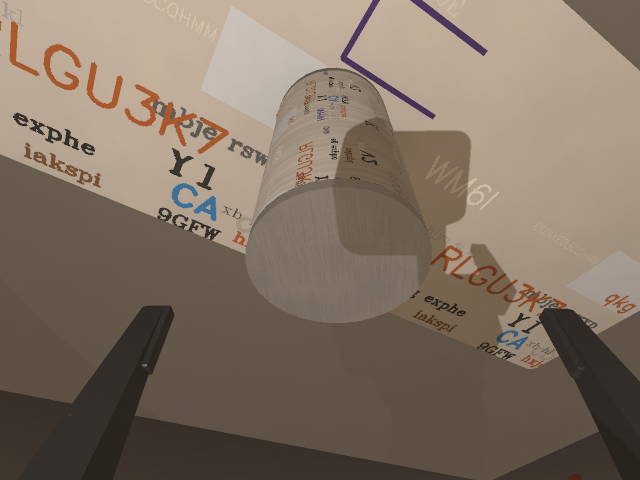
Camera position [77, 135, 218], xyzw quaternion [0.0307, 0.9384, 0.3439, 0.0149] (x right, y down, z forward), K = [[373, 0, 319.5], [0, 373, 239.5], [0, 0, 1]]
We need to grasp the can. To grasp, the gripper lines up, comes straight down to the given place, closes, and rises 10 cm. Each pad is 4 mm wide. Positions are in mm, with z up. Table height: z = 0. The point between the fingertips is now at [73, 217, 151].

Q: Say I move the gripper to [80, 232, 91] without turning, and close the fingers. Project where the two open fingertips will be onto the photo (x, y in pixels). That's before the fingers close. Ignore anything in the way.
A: [211, 221] and [449, 223]

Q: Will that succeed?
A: Yes

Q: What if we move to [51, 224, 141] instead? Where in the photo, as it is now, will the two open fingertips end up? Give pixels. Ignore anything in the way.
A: [259, 295] and [590, 297]

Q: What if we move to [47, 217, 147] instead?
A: [267, 294] and [628, 297]

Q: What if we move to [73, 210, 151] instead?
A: [165, 292] and [548, 295]

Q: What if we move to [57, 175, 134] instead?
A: [204, 136] and [633, 139]

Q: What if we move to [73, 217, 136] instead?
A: [188, 269] and [518, 272]

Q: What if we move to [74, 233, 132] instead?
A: [199, 295] and [496, 297]
